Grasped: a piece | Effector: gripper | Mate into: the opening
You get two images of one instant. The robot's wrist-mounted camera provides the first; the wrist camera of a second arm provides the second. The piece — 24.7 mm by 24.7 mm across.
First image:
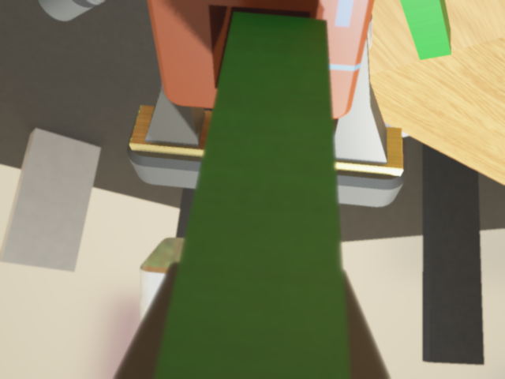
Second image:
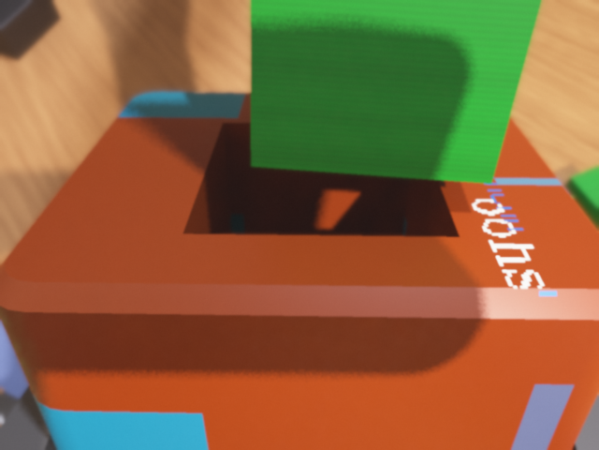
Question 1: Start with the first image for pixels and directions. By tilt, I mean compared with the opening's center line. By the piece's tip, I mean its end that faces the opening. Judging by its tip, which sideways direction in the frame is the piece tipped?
Left
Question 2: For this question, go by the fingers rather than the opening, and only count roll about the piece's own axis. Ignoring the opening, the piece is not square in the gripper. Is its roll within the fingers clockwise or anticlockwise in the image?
Clockwise
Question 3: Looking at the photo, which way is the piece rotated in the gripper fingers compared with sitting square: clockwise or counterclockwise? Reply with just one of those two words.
clockwise
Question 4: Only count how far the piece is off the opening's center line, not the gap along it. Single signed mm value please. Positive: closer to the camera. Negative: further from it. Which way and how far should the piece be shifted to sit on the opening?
-3.0
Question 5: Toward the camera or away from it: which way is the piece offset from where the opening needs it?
Toward
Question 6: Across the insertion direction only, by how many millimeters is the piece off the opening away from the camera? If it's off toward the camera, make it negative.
-3.0 mm
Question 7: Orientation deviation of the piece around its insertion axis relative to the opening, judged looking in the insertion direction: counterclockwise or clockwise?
clockwise
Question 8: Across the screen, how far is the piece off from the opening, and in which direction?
5.2 mm to the right
